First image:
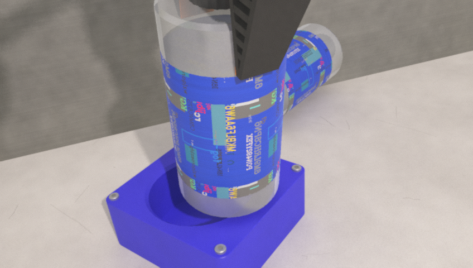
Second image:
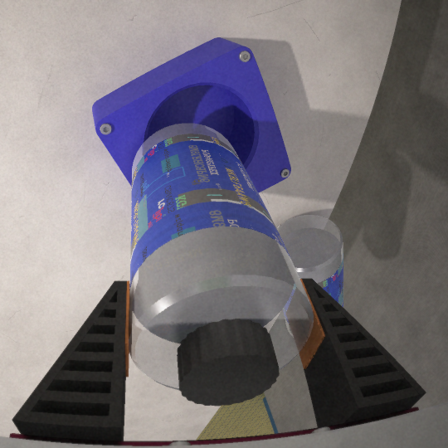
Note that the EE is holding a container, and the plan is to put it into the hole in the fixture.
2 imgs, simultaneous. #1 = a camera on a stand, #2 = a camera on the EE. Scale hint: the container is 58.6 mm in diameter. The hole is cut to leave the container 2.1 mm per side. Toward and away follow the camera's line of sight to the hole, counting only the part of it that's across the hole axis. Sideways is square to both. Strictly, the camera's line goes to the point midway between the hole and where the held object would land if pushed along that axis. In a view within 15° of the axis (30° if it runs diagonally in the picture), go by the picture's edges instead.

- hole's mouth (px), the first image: (199, 187)
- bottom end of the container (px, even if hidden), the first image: (229, 180)
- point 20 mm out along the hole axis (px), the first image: (195, 160)
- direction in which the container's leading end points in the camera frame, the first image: [0.02, 0.76, 0.64]
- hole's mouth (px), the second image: (203, 141)
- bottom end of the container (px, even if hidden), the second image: (185, 172)
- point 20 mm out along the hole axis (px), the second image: (216, 157)
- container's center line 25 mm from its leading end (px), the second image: (191, 195)
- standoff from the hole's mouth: 6.1 mm
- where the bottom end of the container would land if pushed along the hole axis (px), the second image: (182, 167)
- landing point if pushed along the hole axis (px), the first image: (230, 188)

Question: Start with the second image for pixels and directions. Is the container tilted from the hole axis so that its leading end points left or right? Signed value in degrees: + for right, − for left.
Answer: 7

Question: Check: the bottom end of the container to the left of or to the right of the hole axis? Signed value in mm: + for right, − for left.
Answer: -18.0

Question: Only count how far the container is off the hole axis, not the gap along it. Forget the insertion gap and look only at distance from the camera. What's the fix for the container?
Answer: Move it toward the camera.

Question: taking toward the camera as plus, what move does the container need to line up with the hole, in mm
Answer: +6.0 mm

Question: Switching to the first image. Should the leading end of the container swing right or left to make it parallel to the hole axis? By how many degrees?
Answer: right, 3°
